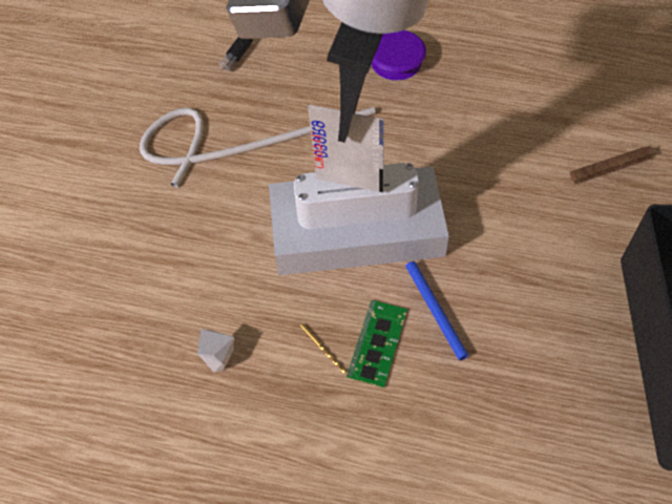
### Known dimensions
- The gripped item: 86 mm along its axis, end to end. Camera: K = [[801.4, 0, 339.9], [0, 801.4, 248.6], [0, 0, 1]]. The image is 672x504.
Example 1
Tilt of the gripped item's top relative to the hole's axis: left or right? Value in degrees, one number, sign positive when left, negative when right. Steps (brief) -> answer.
Tip at [349, 185]
50 mm back along its center line: [347, 145]
If it were straight, that would be at [348, 144]
The difference has a component of 1.3 px left
At about 1.38 px/mm, that's 1.3 / 1.38 = 0.9 mm
Its top leans asin(0.9 / 50) = 1° that way, so its tip points right
So: 1
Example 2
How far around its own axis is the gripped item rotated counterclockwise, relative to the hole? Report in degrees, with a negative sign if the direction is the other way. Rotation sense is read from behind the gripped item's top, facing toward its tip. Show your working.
Across its tip, its midline runs from [318, 178] to [381, 192]
Matched to the hole, that would run from [316, 189] to [382, 181]
So it's rolled about 23° clockwise
So: -23
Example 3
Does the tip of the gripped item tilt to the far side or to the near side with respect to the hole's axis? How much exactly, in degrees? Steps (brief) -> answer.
If it were straight, the gripped item would be seen about 36° from end-on
It's seen about 36° from end-on
Its top leans 36 - 36 = 0°
So: 0°
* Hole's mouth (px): [353, 188]
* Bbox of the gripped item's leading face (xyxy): [317, 178, 381, 192]
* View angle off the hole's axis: 36°
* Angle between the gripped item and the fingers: 10°
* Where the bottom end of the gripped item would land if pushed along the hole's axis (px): [349, 187]
